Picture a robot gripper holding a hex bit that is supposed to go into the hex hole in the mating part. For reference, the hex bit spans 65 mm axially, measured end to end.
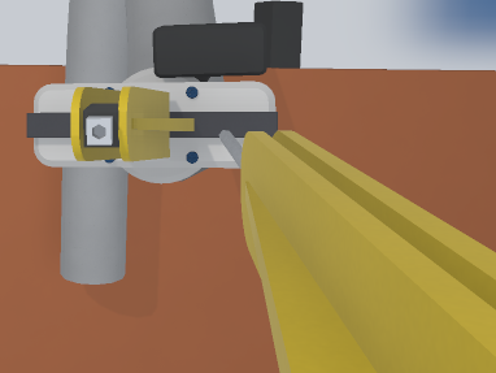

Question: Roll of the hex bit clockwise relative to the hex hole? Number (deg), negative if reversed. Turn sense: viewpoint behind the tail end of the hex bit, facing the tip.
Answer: -21

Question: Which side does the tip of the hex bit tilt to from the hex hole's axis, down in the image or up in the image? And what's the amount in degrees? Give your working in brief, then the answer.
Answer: Tip at (225, 135)
20 mm back along its center line: (237, 152)
If it were straight, that would be at (231, 149)
The difference has a component of 3.4 px down in the image
At about 4.59 px/mm, that's 3.4 / 4.59 = 0.7 mm
Its tail end leans asin(0.7 / 20) = 2° that way, so its tip points up in the image
Final answer: up, 2°

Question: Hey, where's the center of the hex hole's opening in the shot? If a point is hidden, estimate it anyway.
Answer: (98, 131)

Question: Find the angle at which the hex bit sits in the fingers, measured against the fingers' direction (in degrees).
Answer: 0°

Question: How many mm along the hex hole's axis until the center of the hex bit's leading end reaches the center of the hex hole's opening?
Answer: Can't tell exactly when looking along the axis: probably 0 to 10 mm. A look from the side would settle it.

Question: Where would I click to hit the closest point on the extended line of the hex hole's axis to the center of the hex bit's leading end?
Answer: (97, 133)

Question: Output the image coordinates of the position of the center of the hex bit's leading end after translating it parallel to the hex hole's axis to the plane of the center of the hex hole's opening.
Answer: (224, 133)
